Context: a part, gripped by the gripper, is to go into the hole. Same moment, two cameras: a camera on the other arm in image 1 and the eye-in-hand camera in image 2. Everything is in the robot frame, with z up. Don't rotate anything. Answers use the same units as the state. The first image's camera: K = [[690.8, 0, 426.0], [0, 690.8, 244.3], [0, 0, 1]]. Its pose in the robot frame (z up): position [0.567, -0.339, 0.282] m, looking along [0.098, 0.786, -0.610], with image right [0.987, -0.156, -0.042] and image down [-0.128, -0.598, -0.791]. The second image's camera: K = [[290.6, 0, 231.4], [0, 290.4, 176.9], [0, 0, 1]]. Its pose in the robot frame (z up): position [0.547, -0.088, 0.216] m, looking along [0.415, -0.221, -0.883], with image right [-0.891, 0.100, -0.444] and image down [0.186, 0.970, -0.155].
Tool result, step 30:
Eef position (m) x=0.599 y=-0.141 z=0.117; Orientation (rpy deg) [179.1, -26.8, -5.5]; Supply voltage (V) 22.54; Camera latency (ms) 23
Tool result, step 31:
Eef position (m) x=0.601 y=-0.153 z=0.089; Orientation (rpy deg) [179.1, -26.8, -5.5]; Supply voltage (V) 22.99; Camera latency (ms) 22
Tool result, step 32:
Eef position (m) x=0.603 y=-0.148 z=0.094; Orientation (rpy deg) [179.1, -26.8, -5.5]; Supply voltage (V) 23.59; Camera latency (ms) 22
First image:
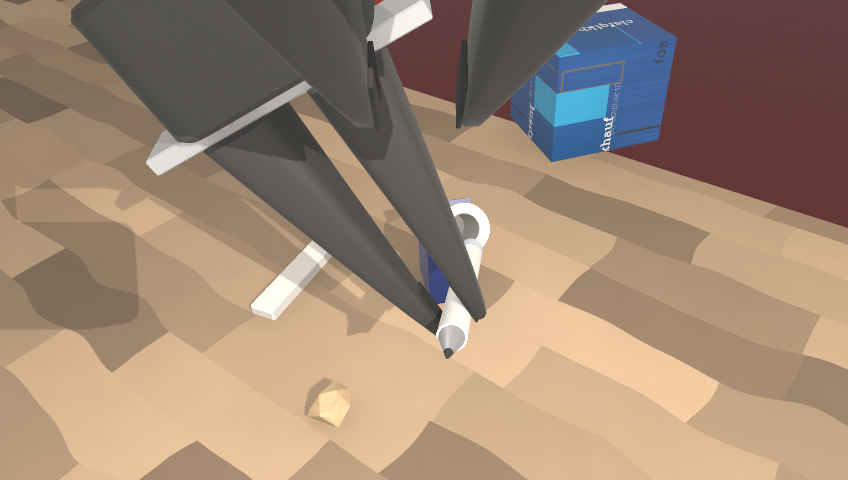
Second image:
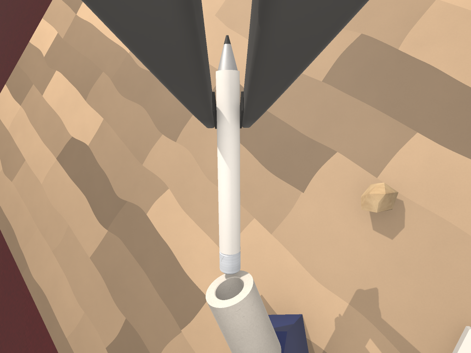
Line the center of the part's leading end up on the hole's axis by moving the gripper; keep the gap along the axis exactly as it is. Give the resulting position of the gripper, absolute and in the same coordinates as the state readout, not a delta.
x=0.601 y=-0.143 z=0.102

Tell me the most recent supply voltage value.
23.59 V

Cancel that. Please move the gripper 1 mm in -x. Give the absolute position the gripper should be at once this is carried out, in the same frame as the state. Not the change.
x=0.602 y=-0.148 z=0.094

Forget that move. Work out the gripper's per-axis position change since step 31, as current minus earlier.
x=0.002 y=0.005 z=0.005
